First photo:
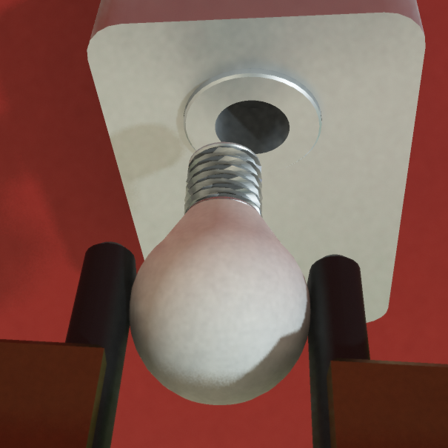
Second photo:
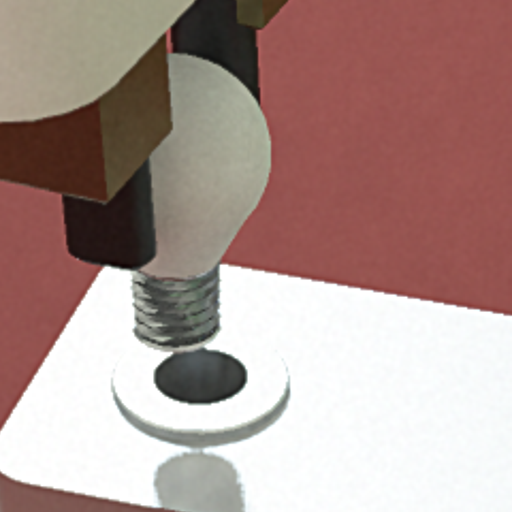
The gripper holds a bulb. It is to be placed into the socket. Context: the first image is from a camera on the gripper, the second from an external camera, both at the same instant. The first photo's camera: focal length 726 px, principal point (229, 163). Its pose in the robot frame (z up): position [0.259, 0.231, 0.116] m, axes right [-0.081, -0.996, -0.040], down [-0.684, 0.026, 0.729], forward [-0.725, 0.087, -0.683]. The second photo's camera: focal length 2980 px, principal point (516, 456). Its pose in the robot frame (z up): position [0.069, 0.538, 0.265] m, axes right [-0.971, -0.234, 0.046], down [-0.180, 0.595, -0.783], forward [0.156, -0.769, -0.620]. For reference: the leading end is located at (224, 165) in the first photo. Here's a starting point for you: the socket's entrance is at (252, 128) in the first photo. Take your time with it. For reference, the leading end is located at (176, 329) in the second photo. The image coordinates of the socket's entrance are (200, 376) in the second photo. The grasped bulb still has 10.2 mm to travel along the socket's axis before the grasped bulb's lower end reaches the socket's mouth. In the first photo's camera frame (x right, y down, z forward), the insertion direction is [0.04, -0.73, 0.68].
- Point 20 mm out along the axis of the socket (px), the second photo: (197, 251)
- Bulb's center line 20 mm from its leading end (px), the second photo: (173, 198)
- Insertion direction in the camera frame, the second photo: [-0.05, 0.78, 0.62]
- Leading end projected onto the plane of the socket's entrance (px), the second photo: (178, 392)
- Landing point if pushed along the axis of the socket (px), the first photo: (227, 121)
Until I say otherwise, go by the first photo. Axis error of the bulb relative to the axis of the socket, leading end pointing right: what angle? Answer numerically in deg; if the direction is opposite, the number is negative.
-1
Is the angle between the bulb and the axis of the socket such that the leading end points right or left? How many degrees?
1° left
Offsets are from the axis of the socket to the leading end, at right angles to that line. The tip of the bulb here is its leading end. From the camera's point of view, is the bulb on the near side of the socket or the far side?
The near side.
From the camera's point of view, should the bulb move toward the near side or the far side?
Toward the far side.
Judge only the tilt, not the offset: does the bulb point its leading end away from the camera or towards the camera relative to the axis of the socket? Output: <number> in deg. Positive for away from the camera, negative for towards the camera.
0
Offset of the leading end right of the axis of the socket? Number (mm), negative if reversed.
-4
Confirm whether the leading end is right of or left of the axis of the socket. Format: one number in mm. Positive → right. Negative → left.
-4
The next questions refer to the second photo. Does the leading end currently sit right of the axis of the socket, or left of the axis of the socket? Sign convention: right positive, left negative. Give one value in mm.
-3
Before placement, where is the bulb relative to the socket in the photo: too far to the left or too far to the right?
It's too far to the left.
